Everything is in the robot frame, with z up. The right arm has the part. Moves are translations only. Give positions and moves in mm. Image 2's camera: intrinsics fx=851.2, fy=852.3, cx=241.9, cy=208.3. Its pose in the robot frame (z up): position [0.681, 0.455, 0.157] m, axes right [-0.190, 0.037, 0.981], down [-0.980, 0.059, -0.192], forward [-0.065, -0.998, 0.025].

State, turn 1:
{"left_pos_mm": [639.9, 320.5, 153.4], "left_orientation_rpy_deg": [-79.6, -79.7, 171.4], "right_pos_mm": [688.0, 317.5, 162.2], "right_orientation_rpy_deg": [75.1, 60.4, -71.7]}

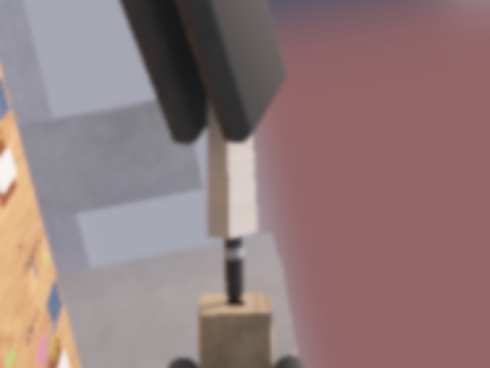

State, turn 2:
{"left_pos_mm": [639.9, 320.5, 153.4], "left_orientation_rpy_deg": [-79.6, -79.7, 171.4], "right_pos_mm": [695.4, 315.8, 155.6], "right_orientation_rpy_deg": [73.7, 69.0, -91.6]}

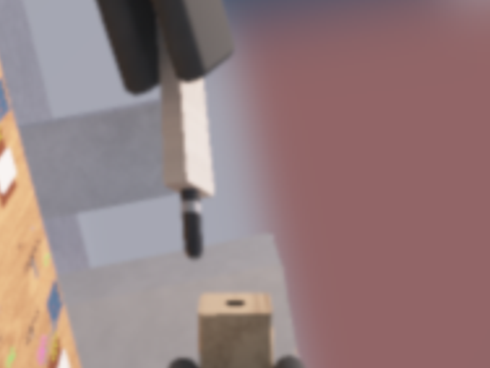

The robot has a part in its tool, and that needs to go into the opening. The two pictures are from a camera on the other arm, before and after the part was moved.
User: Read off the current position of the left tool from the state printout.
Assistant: [639.9, 320.5, 153.4]
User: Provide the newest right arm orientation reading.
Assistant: [73.7, 69.0, -91.6]
